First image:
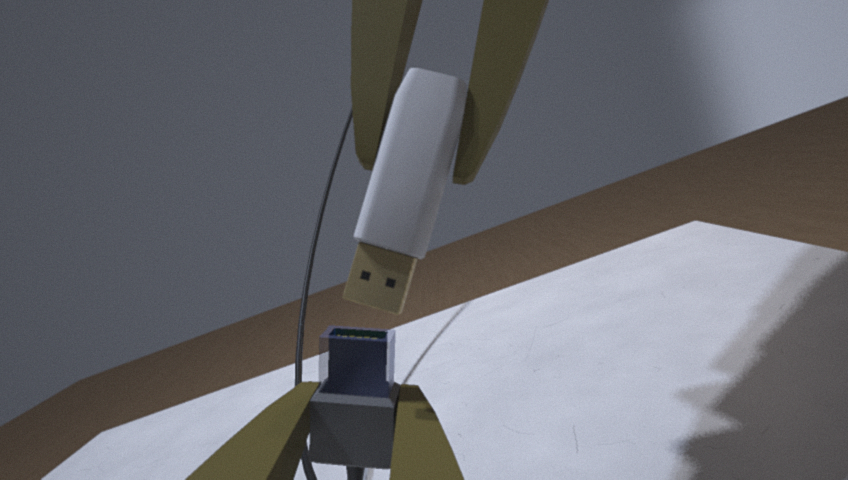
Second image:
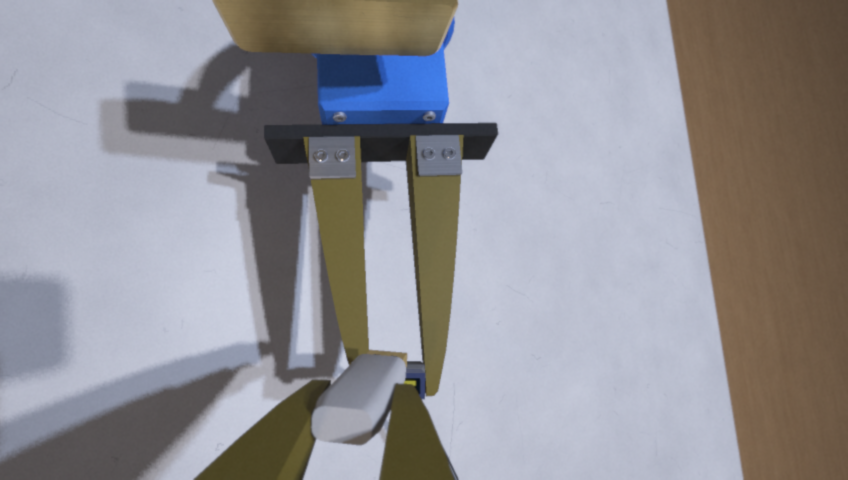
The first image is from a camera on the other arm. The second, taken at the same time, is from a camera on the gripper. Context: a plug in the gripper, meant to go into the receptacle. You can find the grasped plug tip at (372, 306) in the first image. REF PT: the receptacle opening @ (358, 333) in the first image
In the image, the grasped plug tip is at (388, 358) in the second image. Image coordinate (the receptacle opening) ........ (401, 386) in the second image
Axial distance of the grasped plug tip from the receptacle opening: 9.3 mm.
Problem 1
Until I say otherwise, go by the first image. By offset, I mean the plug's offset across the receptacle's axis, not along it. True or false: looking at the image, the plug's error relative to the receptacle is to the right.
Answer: True

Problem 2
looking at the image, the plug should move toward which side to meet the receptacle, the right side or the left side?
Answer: the left side

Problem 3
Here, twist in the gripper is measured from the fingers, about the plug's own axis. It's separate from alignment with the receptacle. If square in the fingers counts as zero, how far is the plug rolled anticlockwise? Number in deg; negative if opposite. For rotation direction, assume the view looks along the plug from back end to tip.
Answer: 0

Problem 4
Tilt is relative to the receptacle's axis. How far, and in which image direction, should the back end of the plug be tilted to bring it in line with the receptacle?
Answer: 15° to the left

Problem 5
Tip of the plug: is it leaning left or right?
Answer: Left.

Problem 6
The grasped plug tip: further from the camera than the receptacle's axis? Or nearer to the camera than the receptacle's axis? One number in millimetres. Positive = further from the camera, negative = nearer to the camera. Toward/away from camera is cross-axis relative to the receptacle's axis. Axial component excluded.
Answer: -10.4

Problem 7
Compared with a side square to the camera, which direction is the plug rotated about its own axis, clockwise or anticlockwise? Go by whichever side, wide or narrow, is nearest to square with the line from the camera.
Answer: Clockwise

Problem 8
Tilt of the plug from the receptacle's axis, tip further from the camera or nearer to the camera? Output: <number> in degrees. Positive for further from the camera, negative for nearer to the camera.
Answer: -9

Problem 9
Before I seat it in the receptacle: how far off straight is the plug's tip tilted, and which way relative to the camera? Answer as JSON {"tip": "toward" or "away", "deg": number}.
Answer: {"tip": "toward", "deg": 9}

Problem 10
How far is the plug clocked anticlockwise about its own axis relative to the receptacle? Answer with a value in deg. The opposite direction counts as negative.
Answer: -2

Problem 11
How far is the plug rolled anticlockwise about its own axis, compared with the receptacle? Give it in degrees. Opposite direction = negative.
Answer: -2
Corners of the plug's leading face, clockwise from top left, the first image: (341, 298), (347, 297), (401, 313), (398, 315)
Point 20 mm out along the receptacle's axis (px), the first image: (360, 246)
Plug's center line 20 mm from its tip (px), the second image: (373, 379)
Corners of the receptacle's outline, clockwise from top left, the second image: (381, 377), (420, 378), (420, 394), (381, 394)
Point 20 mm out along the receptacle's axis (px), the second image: (405, 396)
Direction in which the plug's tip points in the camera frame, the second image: [0.11, -0.02, 0.99]
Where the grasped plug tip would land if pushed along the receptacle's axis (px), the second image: (387, 355)
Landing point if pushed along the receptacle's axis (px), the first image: (371, 350)

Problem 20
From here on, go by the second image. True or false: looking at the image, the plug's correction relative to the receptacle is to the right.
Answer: True
